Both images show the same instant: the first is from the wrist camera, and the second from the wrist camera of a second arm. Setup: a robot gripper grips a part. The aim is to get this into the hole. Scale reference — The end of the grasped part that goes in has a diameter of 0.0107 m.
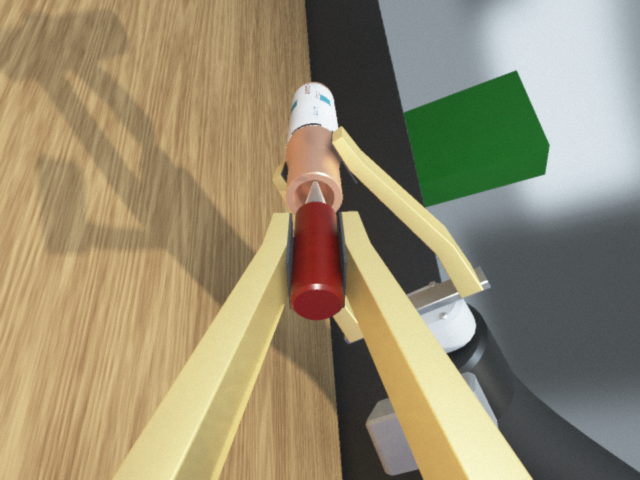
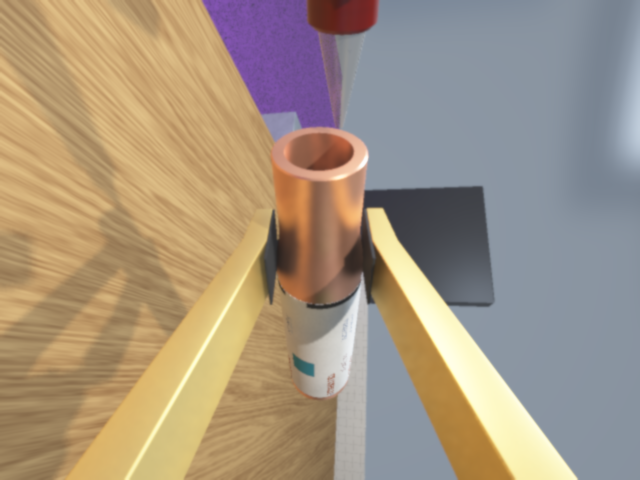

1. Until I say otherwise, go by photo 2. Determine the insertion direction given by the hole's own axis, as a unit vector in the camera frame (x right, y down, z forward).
[0.00, 0.70, 0.72]

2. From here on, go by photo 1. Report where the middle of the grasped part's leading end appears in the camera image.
(315, 183)

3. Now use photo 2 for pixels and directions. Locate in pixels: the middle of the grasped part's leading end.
(339, 126)

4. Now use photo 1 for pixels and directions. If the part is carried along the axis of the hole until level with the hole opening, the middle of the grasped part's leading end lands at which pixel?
(315, 180)

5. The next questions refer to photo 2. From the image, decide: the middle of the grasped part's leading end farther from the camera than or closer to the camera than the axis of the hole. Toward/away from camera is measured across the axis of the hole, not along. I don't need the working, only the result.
Farther

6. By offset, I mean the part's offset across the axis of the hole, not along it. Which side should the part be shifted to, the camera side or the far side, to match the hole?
The camera side, 7.3 mm.

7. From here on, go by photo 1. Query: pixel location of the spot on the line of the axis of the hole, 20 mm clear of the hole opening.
(314, 225)

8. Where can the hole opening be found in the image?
(314, 198)

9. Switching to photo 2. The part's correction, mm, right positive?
-5.0 mm

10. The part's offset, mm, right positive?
5.0 mm

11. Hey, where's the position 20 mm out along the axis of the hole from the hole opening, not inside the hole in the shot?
(318, 69)

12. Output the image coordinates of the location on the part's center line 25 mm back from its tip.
(342, 18)

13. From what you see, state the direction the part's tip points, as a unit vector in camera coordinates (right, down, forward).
[0.01, 0.69, 0.73]

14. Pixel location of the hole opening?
(319, 150)

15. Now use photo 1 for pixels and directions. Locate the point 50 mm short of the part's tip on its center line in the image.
(316, 267)

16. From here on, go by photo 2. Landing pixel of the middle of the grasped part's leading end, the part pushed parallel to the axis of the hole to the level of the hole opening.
(338, 135)
